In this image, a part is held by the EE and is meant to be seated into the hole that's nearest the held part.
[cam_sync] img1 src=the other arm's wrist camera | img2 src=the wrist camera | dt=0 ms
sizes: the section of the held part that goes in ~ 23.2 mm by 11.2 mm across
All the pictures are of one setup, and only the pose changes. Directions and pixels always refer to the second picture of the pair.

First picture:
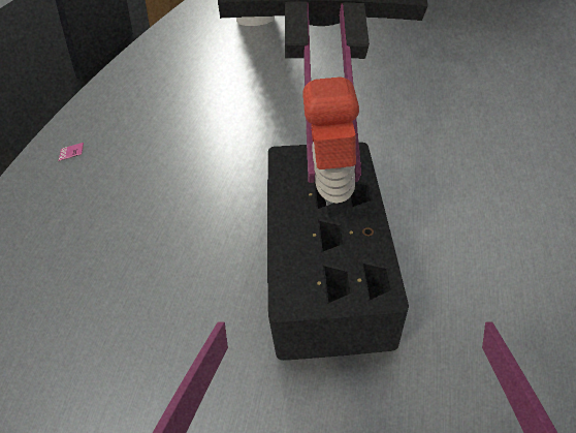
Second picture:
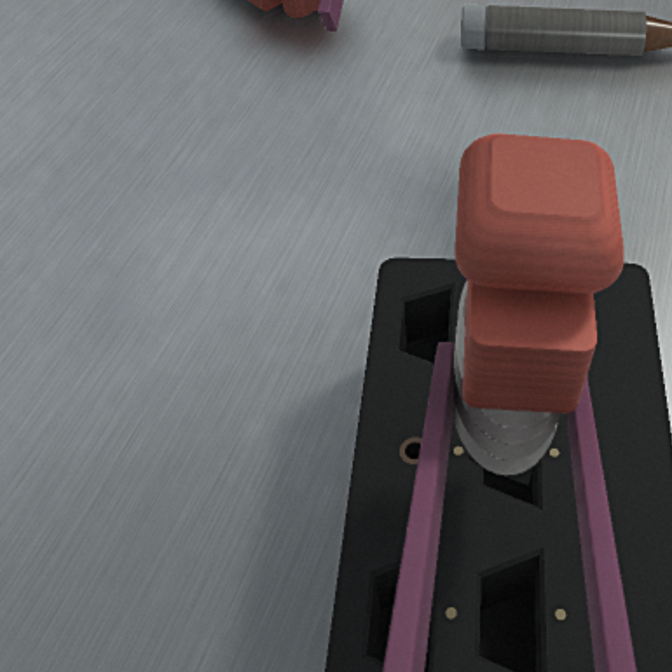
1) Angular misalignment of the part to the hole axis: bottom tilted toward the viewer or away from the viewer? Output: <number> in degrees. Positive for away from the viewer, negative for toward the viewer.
0

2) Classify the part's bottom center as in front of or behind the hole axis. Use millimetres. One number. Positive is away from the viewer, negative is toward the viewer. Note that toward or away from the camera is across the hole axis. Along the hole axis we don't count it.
-6.2

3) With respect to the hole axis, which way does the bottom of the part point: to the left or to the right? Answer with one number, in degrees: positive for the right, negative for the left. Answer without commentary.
-4
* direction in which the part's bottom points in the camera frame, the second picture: [-0.10, 0.71, 0.70]

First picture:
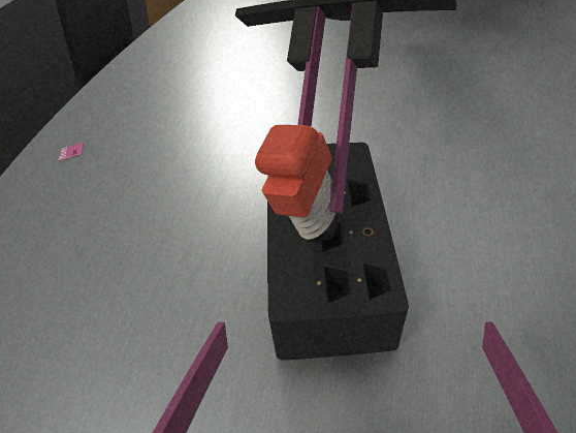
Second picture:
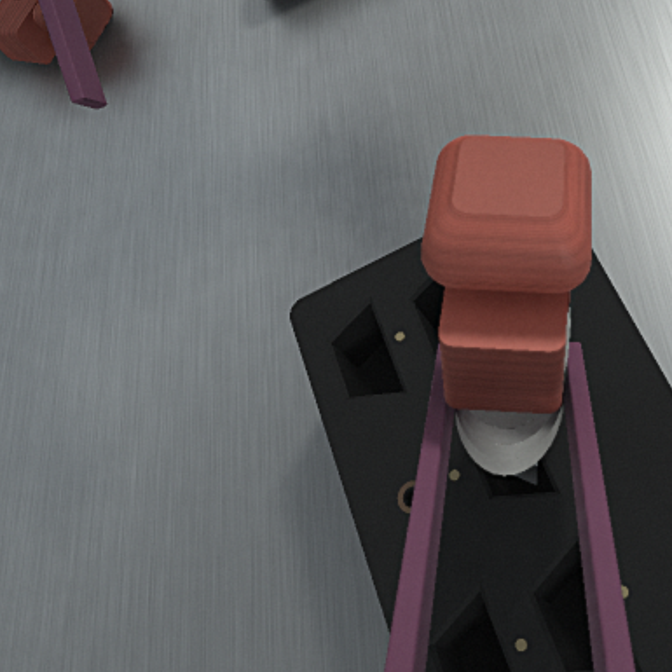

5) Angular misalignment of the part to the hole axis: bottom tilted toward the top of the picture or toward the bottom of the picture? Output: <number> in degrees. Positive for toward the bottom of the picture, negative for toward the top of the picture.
14

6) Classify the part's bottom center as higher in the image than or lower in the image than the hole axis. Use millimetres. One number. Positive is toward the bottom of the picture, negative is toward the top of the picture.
-1.1

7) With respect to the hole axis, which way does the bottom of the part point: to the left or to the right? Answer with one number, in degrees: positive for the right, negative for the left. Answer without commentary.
-12
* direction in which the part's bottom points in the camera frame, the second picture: [0.00, 0.71, 0.71]
